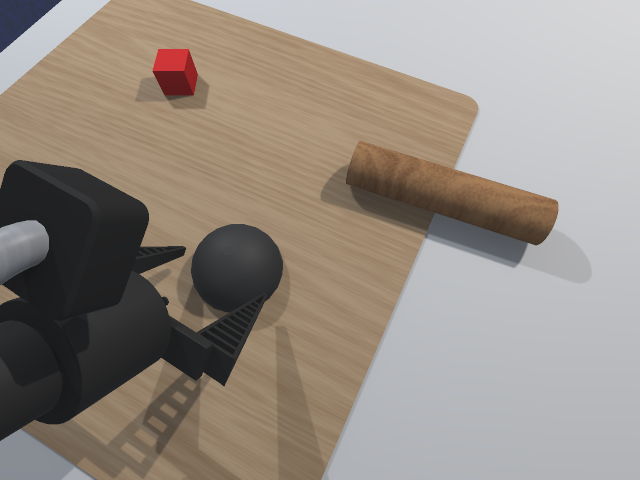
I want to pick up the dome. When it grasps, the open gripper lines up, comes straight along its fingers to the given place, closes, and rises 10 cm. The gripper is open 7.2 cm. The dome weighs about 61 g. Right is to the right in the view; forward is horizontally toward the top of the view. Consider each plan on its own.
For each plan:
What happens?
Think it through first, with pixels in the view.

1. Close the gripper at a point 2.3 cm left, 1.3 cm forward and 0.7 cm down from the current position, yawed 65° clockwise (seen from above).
Open fingertips: (187, 305) and (207, 220)
Their height above the table: 1.2 cm
Way in: clear.
The fingers overlap it by 0.6 cm from their tips.
They meet a corner or a slope.
That's too steep for friction to hold.
Answer: It slips out as the fingers close.

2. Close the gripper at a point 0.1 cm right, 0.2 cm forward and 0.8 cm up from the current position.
Open fingertips: (184, 244) and (262, 290)
Their height above the table: 2.7 cm
Way in: clear.
The fingers overlap it by 0.9 cm from their tips.
They meet a corner or a slope.
That's too steep for friction to hold.
Answer: It slips out of the fingers as they lift.
